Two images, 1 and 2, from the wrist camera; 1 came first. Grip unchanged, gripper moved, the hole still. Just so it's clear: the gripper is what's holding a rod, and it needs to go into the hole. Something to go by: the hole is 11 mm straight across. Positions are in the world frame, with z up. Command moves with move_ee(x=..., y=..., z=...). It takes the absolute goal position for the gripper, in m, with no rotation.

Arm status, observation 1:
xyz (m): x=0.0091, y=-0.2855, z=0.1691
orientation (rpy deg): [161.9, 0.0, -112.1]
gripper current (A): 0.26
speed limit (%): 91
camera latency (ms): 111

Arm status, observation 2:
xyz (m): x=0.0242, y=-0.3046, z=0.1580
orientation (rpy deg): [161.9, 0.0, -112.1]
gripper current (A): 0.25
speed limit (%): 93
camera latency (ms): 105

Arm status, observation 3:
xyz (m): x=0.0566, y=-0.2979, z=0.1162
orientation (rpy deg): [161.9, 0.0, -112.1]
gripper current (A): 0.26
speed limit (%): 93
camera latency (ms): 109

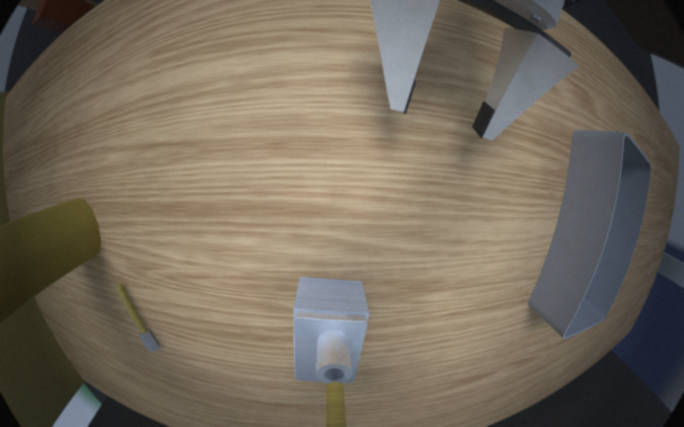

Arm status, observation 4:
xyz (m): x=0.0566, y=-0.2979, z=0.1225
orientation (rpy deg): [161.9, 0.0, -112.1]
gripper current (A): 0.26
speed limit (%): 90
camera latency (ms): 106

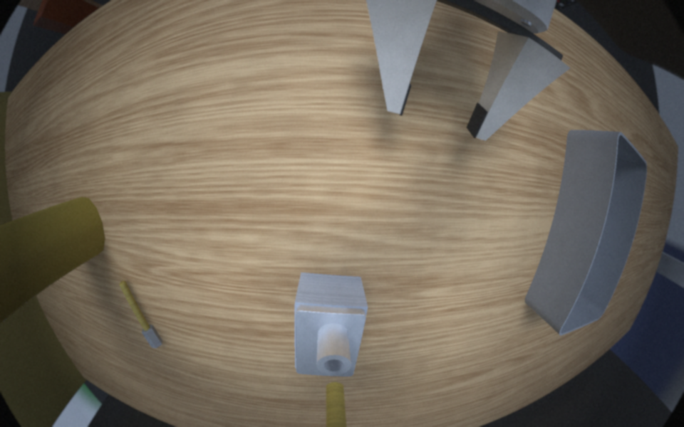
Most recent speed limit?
90%
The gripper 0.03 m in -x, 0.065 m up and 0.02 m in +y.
move_ee(x=0.0266, y=-0.2779, z=0.1875)
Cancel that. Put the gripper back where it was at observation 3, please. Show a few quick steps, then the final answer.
Now at x=0.0566, y=-0.2979, z=0.1225
Move by x=0.0000, y=0.0000, z=-0.0063
x: 0.0566 + 0.0000 = 0.0566
y: -0.2979 + 0.0000 = -0.2979
z: 0.1225 - 0.0063 = 0.1162
=> move_ee(x=0.0566, y=-0.2979, z=0.1162)
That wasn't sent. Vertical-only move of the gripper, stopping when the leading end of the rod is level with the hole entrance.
move_ee(x=0.0566, y=-0.2979, z=0.1086)
